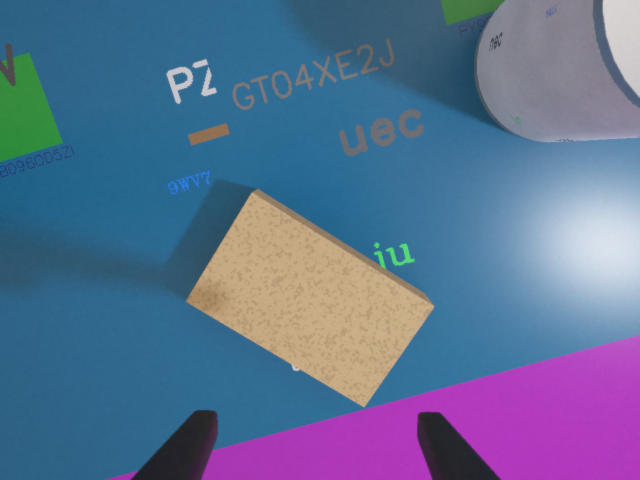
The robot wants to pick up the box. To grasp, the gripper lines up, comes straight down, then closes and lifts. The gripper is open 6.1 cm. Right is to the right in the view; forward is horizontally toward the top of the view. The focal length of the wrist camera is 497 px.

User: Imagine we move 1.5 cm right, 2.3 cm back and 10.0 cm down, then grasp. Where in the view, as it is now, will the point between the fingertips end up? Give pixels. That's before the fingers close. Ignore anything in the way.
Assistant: (346, 360)

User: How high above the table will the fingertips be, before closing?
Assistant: 0.8 cm

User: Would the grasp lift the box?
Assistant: No.

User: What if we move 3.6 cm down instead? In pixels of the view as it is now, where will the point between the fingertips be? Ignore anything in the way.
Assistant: (317, 372)

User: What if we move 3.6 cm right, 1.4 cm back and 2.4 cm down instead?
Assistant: (417, 425)

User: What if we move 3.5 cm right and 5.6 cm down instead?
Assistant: (402, 352)

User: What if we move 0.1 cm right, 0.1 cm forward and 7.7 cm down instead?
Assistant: (320, 332)

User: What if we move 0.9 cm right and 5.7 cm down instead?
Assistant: (340, 351)

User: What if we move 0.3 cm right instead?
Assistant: (325, 424)

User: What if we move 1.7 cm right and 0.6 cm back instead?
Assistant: (372, 443)
